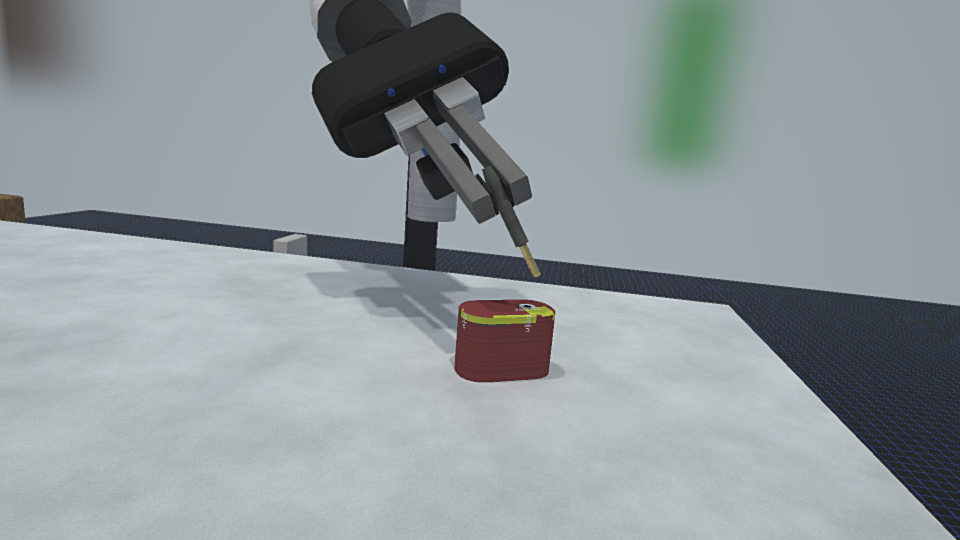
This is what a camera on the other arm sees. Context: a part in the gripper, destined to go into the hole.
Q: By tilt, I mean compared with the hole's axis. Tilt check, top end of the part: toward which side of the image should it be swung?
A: Right
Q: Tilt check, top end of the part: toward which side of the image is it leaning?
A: Left
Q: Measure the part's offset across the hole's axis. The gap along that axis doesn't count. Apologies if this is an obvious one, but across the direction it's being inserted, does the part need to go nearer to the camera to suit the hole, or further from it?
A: further
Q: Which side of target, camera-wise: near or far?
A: Near.
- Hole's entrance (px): [527, 306]
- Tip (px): [537, 276]
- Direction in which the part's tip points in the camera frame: [0.43, 0.89, 0.16]
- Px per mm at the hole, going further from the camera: 0.5
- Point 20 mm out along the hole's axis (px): [531, 269]
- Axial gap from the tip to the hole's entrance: 19 mm
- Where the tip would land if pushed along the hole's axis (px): [533, 312]
